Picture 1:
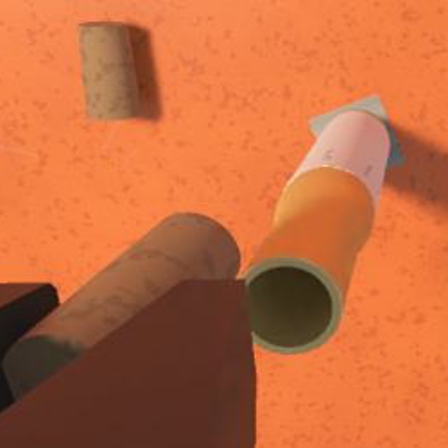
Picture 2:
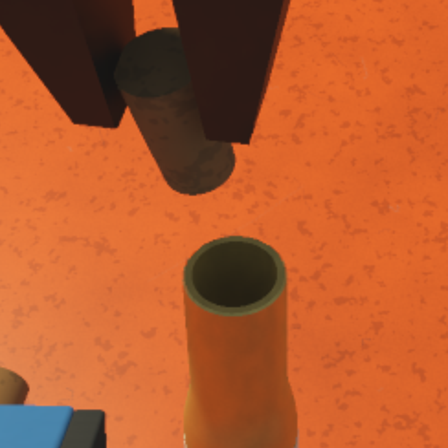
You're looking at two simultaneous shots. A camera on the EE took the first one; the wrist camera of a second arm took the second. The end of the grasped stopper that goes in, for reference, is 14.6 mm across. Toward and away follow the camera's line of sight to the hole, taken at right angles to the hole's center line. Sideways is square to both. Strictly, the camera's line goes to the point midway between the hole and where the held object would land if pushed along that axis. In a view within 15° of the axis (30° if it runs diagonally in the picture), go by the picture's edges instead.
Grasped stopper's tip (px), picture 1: (196, 252)
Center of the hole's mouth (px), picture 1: (287, 307)
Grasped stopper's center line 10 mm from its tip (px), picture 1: (160, 293)
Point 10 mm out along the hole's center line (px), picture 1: (274, 339)
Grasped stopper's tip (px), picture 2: (199, 165)
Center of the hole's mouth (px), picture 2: (234, 273)
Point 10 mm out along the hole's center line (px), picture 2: (233, 234)
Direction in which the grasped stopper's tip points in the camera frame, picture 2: [0.18, 0.68, 0.71]
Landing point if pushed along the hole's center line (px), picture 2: (201, 205)
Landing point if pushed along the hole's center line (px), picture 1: (218, 226)

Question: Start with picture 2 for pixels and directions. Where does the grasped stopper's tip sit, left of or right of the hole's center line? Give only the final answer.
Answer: Left

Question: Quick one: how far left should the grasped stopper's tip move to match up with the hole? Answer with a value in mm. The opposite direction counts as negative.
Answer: -5.2

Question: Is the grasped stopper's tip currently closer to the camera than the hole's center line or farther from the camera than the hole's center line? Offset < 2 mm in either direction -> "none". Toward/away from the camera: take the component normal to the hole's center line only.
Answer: Farther

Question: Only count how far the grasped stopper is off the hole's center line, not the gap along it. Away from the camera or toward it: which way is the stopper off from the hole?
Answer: away

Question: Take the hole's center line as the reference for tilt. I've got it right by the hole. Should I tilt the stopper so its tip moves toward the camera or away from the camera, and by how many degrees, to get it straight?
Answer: Tip toward the camera, 6°

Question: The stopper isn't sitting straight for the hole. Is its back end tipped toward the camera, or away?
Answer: Toward

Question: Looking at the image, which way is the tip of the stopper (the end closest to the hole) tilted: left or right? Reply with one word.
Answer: right
